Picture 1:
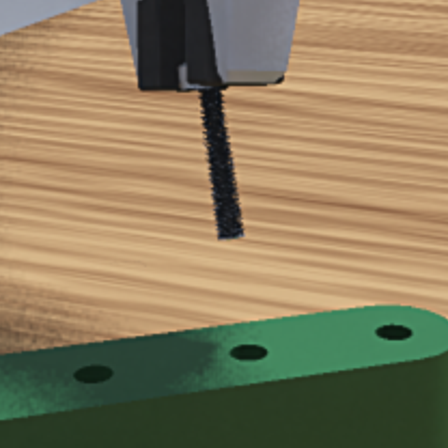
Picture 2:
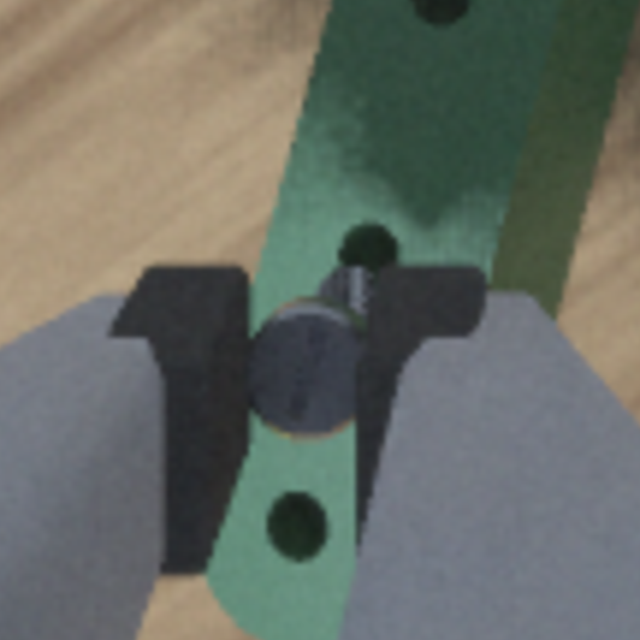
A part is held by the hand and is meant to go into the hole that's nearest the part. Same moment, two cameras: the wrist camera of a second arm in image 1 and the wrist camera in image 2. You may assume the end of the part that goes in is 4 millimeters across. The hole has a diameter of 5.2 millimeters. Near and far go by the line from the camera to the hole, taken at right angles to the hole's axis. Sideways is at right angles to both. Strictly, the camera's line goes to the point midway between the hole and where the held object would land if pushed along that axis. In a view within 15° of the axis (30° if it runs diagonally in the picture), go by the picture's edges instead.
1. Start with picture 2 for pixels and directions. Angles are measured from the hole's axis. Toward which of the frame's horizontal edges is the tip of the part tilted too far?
Toward the top edge

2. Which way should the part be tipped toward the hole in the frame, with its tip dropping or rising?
dropping

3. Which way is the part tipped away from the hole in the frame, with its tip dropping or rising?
rising

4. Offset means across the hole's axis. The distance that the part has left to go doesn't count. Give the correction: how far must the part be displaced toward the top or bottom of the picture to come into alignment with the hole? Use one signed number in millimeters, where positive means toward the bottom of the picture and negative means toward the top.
-1.6 mm

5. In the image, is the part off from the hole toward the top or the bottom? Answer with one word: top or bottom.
bottom

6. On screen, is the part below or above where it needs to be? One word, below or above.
below

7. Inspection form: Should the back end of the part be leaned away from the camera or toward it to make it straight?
The back end should be leaned 14° away from the camera.

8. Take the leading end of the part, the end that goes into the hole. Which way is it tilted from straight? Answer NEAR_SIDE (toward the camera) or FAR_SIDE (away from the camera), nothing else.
FAR_SIDE

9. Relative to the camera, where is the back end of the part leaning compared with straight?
Toward the camera

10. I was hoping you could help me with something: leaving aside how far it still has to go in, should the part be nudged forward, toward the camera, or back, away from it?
back

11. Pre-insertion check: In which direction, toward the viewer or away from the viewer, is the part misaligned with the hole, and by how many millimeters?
Toward the viewer, 3.6 mm
